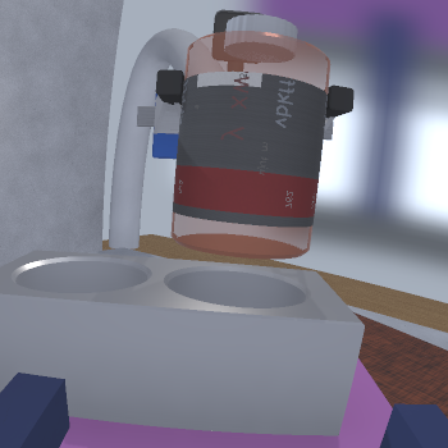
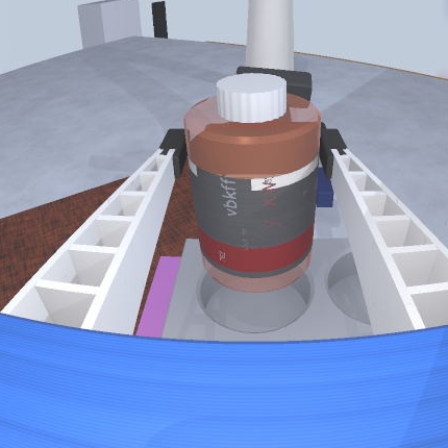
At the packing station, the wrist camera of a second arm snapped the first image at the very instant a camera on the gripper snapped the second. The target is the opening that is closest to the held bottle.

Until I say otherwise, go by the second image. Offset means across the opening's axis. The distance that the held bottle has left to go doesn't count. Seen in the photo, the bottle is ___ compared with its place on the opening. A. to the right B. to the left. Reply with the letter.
A
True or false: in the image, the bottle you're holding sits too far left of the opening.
False
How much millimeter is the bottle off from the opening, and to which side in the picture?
1.3 mm to the right
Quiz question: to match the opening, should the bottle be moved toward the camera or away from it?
Toward it
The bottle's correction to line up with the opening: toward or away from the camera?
Toward
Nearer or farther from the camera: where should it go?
nearer
